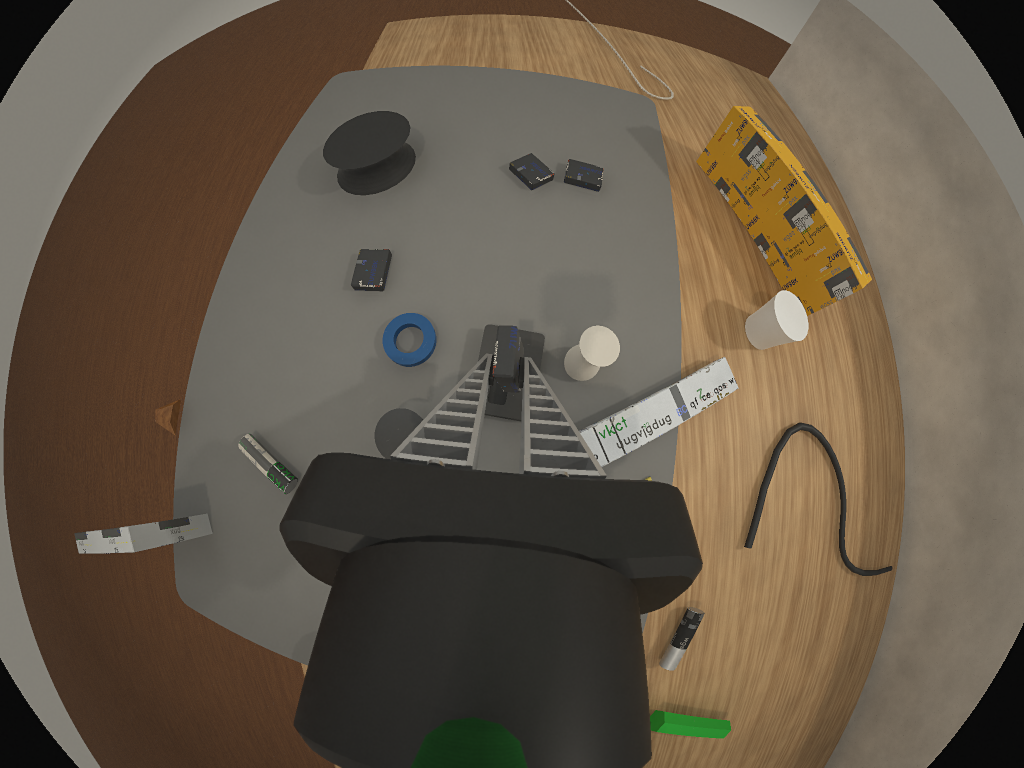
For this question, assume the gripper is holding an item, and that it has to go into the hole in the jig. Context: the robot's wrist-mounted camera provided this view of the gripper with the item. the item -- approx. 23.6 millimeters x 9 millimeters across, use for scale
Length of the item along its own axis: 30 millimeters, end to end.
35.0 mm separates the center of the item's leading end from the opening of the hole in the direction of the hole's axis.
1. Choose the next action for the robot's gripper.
Swing the item's top 11° right and 4° toward the bottom of the picture, pivoting on its leading end. Turn it 5° clockwise, as seen from its top. Shift the item 6.1 mm left. Then guide it straight in.
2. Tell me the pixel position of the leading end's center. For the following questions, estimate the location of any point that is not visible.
(513, 370)
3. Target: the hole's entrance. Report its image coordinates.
(499, 383)
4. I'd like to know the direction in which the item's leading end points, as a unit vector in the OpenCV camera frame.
[0.15, 0.25, 0.95]
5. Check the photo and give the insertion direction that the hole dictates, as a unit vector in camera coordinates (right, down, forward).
[-0.04, 0.18, 0.98]
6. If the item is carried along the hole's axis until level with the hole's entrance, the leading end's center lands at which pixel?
(509, 382)
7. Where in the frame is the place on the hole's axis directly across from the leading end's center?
(501, 371)
